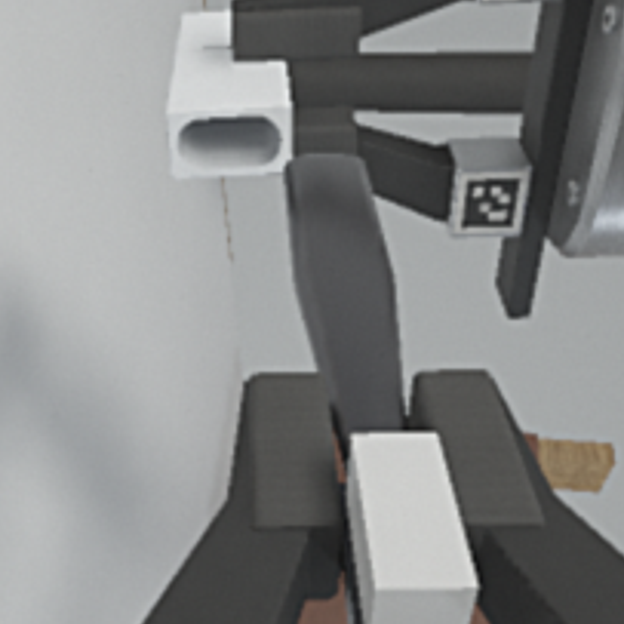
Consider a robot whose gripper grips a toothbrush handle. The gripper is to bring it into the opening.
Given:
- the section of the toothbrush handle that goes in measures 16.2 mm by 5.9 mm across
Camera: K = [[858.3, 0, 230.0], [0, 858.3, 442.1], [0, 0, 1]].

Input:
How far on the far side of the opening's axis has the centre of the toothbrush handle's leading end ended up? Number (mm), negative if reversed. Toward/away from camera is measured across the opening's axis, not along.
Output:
6.0

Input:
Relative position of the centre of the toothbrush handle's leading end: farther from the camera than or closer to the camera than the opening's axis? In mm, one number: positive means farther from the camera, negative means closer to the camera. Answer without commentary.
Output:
6.0

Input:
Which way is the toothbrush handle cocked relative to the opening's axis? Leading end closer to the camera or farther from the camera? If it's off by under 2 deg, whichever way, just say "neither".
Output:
neither

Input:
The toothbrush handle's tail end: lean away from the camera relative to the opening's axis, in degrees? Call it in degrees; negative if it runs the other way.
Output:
0

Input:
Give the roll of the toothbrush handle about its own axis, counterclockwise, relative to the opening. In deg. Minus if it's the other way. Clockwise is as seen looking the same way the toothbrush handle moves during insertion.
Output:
-2
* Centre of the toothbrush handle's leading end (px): [322, 162]
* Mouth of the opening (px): [229, 143]
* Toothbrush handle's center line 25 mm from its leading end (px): [332, 220]
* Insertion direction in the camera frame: [0.01, -0.66, 0.75]
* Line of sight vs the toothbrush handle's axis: 24 deg
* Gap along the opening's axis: 0.1 mm
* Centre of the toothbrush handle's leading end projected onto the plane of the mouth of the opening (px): [322, 162]
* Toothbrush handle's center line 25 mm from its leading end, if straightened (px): [332, 220]
